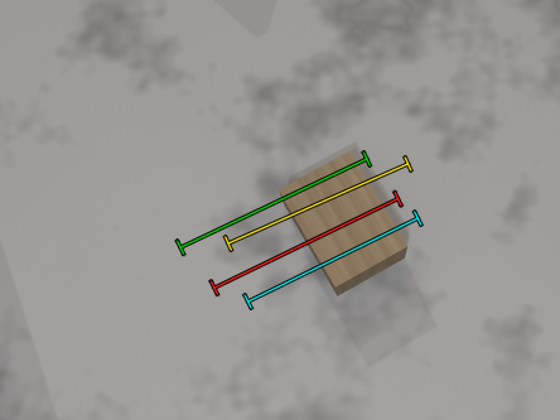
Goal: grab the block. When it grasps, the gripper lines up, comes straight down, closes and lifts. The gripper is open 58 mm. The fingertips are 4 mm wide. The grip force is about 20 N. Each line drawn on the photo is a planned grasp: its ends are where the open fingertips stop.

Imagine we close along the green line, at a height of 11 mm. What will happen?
It slips out as the fingers close.
